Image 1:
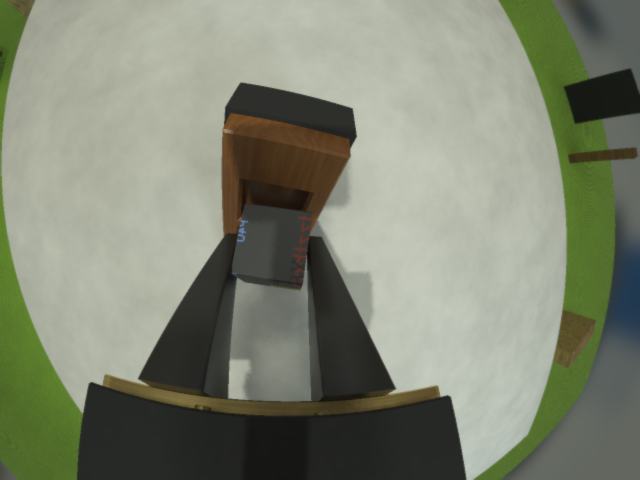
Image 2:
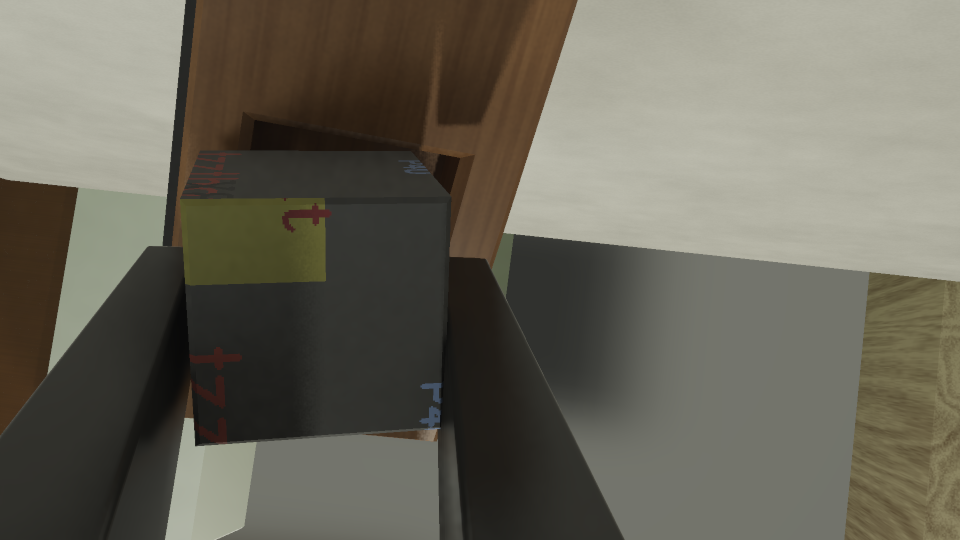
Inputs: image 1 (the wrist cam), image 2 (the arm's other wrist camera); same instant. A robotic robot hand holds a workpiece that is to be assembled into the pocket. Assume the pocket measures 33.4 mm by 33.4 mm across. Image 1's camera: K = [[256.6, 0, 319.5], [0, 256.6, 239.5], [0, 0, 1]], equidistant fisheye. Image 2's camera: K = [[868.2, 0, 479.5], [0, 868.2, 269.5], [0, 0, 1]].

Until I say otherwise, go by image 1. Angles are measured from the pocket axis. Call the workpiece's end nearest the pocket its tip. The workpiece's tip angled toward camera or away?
toward
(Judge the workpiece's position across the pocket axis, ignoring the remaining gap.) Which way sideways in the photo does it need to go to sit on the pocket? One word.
left
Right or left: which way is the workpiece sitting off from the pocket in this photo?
right
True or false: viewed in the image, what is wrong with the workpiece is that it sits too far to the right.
True
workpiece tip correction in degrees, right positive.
-2.0
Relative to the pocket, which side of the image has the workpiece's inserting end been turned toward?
Right
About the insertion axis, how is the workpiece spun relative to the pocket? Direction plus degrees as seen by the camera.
CCW 9.9°
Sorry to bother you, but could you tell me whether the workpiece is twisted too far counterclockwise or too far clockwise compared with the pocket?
Counterclockwise
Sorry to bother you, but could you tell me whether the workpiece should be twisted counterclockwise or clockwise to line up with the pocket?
Clockwise
